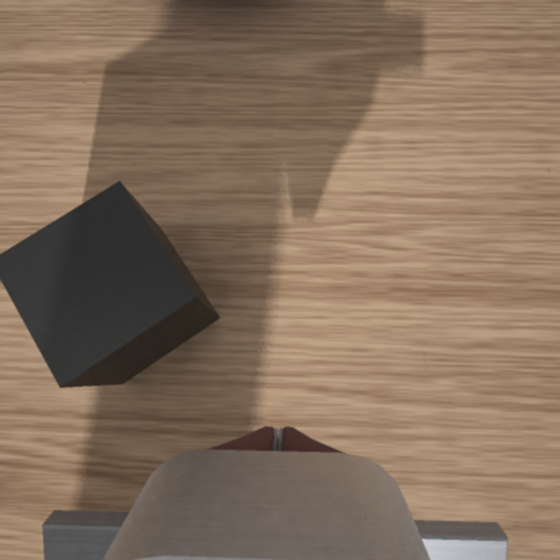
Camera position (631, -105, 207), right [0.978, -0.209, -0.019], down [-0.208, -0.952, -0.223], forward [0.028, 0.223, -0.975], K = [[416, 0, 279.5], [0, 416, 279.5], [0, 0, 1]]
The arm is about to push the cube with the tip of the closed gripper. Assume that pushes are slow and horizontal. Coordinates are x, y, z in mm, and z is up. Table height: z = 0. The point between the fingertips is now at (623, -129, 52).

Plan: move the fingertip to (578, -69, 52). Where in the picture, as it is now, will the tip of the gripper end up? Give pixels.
(129, 308)

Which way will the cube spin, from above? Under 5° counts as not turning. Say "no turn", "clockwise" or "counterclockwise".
no turn

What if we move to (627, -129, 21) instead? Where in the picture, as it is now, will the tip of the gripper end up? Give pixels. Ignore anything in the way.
(289, 433)

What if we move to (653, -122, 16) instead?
(344, 404)

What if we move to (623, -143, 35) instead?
(287, 481)

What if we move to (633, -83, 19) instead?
(280, 324)

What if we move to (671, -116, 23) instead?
(383, 380)

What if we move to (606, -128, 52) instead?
(230, 456)

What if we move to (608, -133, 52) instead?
(238, 471)
